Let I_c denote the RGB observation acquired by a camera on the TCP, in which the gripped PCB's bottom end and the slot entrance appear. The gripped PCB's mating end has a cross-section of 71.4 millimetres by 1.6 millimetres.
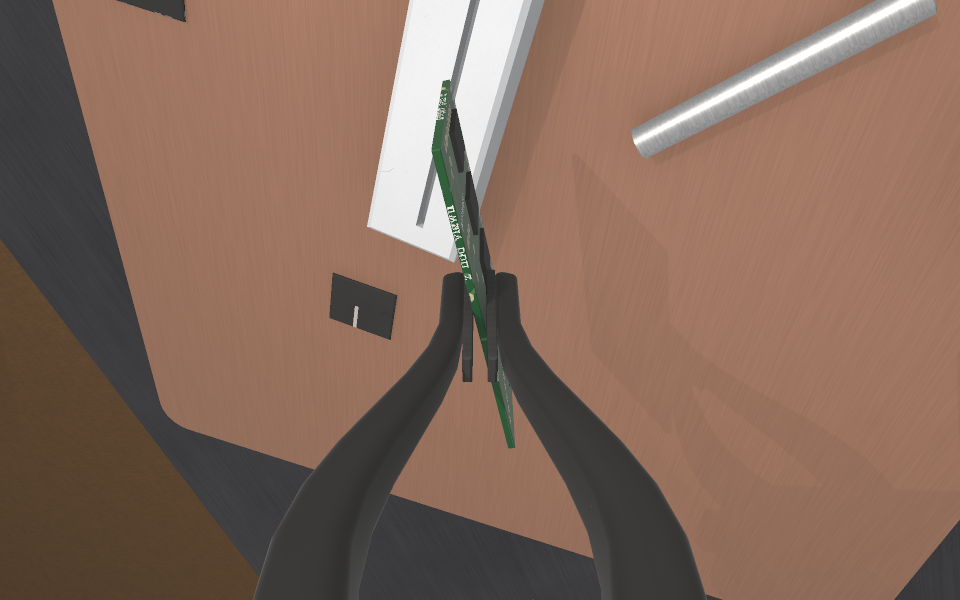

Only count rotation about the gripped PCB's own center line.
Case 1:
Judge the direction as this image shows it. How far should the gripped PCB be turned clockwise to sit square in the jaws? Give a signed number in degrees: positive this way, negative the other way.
12

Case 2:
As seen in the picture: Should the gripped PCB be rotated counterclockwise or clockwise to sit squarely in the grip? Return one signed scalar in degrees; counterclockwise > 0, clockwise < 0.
-12

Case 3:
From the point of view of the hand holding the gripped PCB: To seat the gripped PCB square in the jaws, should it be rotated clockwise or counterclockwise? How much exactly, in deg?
12 degrees clockwise
